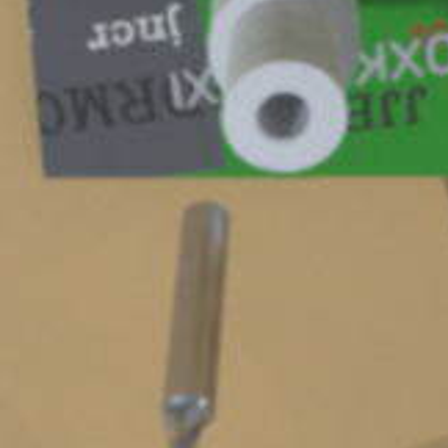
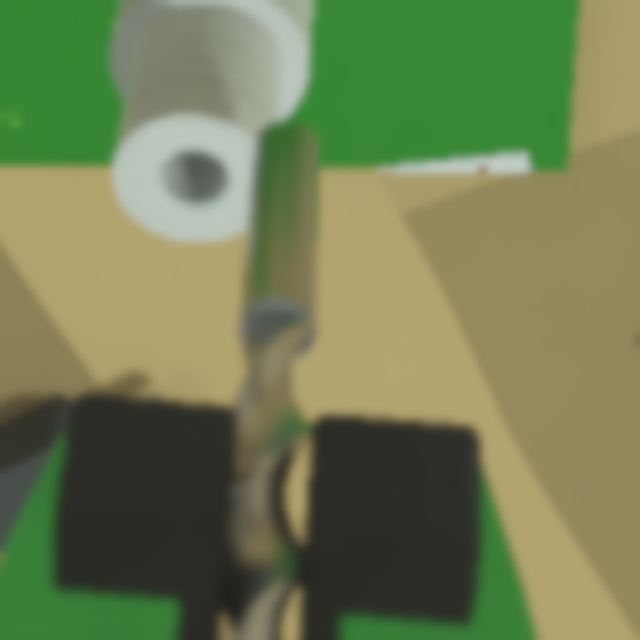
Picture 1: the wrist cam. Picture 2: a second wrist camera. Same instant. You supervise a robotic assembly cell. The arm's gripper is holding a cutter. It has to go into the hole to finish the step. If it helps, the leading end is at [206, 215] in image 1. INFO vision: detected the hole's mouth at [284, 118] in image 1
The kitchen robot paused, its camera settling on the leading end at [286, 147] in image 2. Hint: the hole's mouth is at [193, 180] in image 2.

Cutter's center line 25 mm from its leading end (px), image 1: [189, 405]
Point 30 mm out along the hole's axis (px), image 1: [286, 288]
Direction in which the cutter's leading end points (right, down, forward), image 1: [0.11, -0.75, 0.65]
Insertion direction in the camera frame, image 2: [0.09, -0.61, 0.78]
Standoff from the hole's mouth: 6.0 mm
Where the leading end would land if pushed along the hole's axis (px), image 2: [290, 99]
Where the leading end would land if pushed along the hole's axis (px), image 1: [208, 185]
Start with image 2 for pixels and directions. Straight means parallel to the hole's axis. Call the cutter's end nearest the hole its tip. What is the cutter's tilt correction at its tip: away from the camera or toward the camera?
The tip needs 11° toward the camera.
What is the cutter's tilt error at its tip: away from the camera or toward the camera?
The tip is off by 11° away from the camera.
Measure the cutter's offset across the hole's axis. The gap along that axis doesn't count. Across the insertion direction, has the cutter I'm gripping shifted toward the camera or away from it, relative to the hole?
It has shifted toward the camera.
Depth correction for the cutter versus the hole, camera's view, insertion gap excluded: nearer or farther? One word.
farther
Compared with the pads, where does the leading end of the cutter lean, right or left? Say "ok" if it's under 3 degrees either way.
ok
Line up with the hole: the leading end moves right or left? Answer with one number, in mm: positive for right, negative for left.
-6.7
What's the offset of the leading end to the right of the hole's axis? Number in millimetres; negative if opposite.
+6.7
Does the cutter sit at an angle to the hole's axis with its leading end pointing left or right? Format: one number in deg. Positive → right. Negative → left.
0
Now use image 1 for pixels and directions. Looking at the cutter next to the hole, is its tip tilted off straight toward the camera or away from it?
Its tip is tilted off toward the camera.
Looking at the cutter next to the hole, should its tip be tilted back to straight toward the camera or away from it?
Its tip should be tilted back away from the camera.
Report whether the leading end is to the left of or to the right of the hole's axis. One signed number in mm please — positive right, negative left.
-7.5
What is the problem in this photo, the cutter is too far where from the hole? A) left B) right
A
